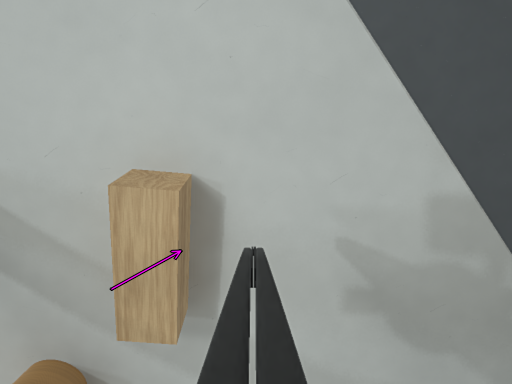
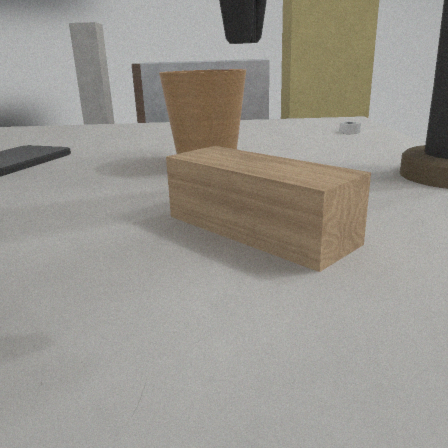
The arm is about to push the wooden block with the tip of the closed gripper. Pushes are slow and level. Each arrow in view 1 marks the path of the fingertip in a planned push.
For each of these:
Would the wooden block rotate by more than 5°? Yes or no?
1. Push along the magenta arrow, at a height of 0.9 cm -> Yes
